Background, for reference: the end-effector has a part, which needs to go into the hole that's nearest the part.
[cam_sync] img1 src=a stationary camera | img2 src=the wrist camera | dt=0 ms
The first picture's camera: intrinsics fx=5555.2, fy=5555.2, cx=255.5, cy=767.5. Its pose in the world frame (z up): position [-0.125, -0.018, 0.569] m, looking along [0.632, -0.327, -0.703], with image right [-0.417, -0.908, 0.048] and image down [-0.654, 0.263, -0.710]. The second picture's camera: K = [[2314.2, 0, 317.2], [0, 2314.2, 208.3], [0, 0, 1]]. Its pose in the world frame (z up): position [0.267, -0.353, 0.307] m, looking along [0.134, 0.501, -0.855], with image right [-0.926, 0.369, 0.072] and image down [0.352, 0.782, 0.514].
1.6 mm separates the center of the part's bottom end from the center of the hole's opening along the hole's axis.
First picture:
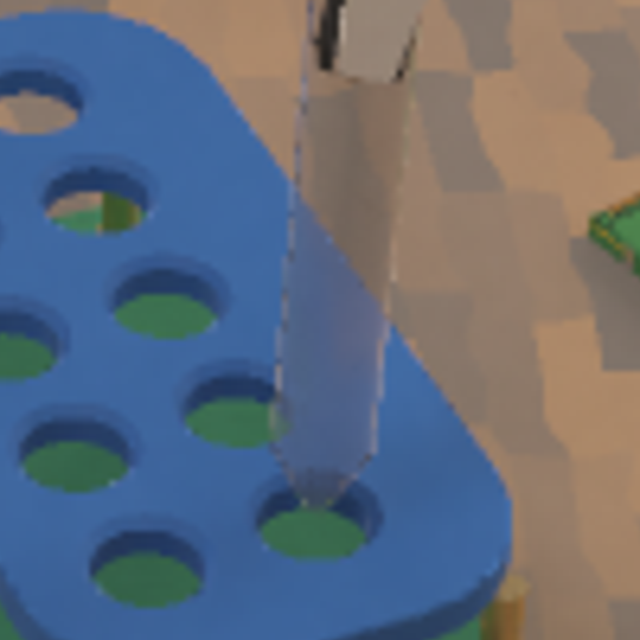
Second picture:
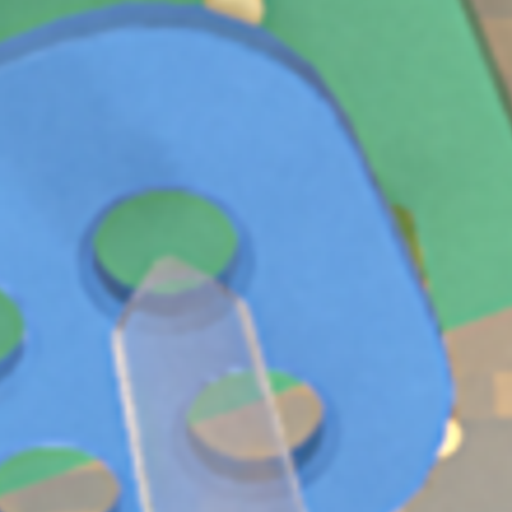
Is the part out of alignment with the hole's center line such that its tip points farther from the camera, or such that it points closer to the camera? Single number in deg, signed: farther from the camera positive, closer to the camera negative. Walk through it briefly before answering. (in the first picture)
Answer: If it were straight, the part would be seen about 48° from end-on
It's seen about 42° from end-on
Its rear end leans 48 - 42 = 6° closer to the camera, so its tip points farther from the camera
Answer: 6
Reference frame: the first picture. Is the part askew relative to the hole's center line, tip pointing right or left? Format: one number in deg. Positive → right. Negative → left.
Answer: -1
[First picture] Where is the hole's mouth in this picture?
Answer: [314, 514]
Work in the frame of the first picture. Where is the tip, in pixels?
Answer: [316, 505]
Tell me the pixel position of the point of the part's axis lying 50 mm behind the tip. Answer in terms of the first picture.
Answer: [345, 206]
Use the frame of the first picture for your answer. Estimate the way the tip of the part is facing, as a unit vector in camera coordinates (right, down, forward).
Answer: [-0.06, 0.63, 0.77]
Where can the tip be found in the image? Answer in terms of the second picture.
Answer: [168, 270]
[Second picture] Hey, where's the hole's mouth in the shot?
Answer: [166, 262]
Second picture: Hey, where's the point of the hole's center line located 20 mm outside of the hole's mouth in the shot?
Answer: [170, 388]
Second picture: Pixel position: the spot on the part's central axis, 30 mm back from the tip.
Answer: [213, 467]
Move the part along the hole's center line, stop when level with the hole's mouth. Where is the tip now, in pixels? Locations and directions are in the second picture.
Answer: [168, 261]
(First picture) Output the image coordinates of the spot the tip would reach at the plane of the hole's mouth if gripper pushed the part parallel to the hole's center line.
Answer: [315, 515]
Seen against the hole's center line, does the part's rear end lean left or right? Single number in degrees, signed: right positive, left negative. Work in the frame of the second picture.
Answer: 6
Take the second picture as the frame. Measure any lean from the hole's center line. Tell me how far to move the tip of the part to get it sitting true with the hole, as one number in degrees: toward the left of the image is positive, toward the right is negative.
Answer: -6°
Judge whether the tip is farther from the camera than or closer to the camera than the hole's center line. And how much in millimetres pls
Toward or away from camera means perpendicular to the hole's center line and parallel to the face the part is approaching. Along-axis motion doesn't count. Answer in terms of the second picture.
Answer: closer, 0.1 mm
